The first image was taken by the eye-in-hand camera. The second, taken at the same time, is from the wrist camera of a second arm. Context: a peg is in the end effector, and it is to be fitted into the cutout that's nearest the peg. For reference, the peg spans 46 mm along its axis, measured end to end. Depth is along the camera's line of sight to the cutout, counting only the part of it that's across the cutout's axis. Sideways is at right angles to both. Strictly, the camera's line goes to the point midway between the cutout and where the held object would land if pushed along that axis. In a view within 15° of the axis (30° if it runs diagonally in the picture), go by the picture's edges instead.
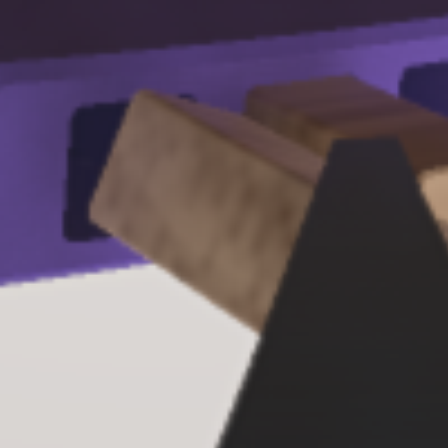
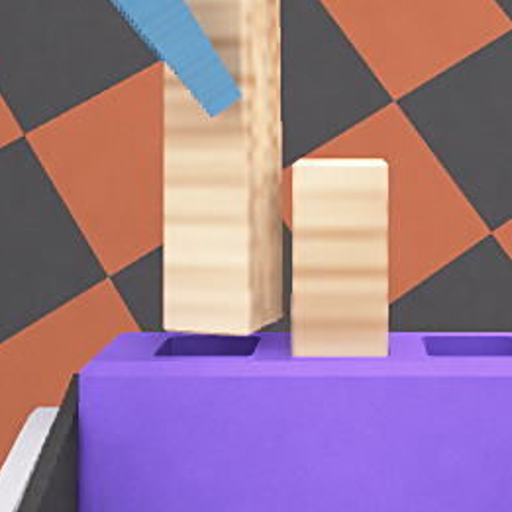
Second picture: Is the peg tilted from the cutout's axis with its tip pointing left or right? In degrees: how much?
1° right

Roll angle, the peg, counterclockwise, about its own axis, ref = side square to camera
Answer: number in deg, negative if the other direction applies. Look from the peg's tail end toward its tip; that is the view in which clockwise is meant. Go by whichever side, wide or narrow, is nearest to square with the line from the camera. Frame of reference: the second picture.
-26

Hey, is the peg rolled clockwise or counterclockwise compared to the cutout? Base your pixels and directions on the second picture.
Clockwise

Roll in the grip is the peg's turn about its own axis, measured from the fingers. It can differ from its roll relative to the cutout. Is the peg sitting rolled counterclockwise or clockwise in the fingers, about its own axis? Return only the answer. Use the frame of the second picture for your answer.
Clockwise

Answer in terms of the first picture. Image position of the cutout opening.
(131, 168)

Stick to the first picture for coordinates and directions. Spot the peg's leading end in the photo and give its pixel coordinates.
(167, 166)

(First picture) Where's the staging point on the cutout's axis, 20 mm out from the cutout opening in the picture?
(263, 248)

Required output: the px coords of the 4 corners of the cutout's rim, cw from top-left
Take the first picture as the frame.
(71, 106), (199, 92), (188, 226), (61, 244)

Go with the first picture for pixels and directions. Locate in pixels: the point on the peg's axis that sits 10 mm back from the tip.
(230, 205)

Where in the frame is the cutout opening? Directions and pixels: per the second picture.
(208, 345)

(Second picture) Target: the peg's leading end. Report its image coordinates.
(224, 325)

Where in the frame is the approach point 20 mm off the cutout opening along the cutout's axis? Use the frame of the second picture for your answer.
(210, 193)

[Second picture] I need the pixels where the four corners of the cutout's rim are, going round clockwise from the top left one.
(169, 336), (261, 336), (252, 356), (151, 356)

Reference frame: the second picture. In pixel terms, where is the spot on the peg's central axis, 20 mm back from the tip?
(223, 174)

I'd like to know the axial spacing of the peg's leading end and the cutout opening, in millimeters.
2.5

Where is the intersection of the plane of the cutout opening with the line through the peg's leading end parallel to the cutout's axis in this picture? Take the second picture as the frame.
(224, 344)

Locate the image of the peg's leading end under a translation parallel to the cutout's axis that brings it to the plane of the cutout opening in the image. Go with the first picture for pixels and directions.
(151, 157)
